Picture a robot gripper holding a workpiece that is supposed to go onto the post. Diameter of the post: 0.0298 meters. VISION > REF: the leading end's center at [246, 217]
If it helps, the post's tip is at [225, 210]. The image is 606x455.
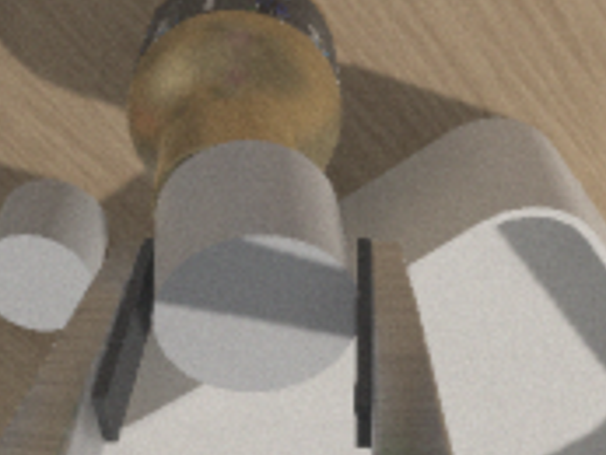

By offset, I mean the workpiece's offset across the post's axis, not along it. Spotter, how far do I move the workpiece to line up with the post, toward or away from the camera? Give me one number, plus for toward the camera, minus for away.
-6.9 mm
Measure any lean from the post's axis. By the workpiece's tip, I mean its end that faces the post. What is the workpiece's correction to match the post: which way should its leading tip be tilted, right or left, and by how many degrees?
Right, 5 degrees
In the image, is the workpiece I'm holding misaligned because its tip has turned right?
No
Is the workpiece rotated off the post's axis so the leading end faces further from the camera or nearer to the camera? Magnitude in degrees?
0 deg
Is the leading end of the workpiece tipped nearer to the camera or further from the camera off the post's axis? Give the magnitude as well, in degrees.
0 deg
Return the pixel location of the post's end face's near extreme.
[229, 147]
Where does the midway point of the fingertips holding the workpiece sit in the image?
[258, 260]
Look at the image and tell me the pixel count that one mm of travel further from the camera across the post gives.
4.2
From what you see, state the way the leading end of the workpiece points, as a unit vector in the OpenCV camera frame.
[-0.15, -0.47, 0.87]
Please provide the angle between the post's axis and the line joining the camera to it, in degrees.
34
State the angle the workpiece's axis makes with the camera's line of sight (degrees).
35
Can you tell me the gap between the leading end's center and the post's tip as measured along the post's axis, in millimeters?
12.2
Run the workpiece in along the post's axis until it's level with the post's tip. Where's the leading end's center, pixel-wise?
[248, 182]
